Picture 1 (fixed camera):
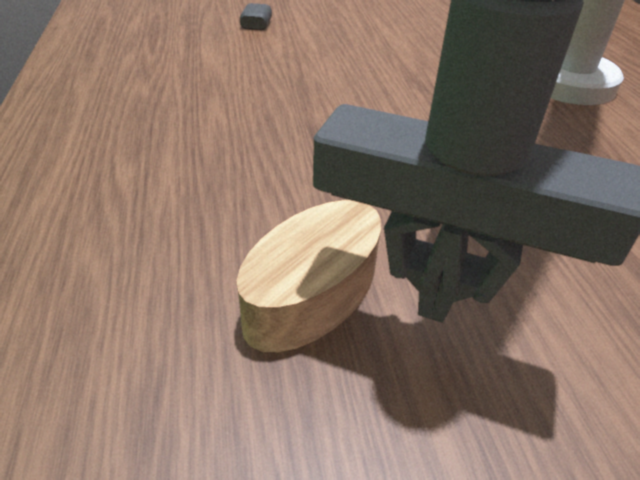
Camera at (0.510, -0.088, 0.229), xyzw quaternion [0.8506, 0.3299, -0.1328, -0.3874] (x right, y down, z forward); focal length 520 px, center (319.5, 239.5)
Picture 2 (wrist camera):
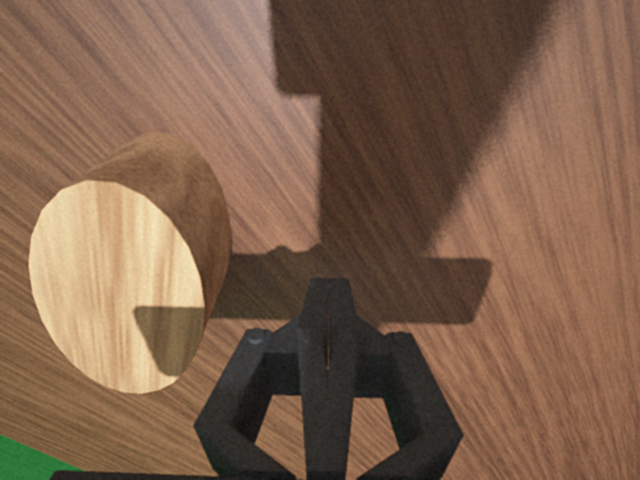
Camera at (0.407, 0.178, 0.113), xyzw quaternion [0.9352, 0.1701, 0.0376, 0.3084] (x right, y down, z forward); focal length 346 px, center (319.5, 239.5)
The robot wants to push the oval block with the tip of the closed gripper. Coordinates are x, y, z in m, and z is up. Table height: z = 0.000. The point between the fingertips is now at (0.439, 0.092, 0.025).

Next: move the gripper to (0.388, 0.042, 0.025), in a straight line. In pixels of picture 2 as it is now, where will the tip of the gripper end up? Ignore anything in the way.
(173, 346)

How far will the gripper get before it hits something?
About 0.040 m

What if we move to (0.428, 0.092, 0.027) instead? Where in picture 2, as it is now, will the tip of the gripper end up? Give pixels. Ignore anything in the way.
(301, 296)

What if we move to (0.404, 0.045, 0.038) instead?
(202, 379)

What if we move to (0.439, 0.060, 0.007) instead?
(304, 318)

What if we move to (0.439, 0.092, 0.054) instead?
(327, 372)

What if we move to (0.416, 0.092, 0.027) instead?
(268, 287)
